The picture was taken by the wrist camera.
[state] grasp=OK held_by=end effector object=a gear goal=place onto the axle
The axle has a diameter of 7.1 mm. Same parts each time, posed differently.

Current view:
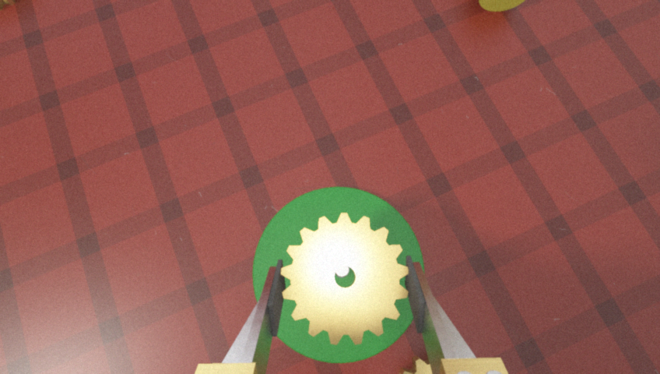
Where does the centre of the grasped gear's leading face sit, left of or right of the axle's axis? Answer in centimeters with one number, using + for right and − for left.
0.08
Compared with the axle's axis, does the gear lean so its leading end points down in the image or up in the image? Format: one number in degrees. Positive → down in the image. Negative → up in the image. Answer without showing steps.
-2.1
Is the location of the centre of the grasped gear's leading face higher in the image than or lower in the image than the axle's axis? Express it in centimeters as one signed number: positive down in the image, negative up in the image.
0.35
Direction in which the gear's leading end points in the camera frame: [0.00, 0.22, 0.98]

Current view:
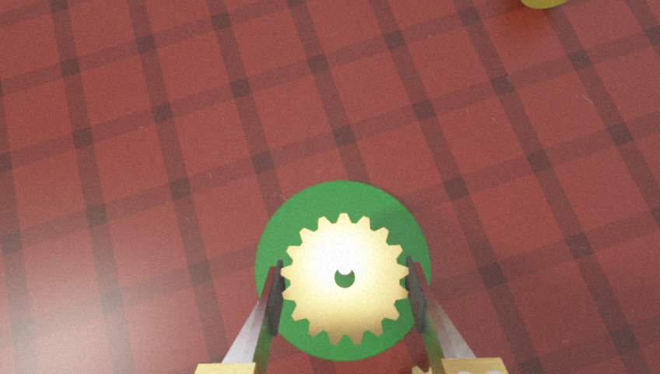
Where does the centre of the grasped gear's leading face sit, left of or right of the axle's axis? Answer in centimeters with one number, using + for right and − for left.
-0.02
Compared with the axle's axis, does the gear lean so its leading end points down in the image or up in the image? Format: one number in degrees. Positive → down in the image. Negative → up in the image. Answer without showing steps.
-1.6
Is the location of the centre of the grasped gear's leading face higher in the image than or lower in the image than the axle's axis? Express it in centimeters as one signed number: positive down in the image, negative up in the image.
0.38
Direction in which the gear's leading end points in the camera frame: [0.02, 0.20, 0.98]
